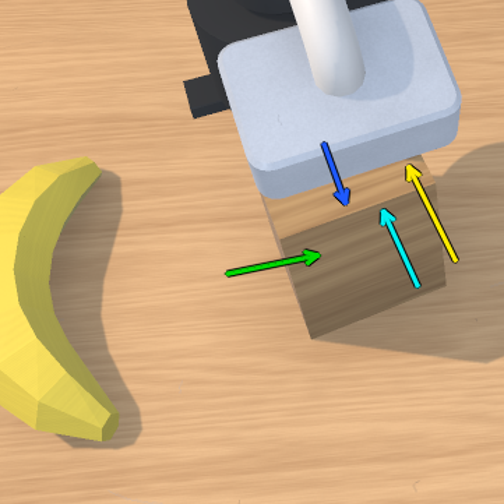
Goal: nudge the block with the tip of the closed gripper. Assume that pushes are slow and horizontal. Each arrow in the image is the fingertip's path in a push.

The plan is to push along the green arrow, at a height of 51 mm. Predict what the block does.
It slides, and turns counterclockwise by about 25° (seen from above).
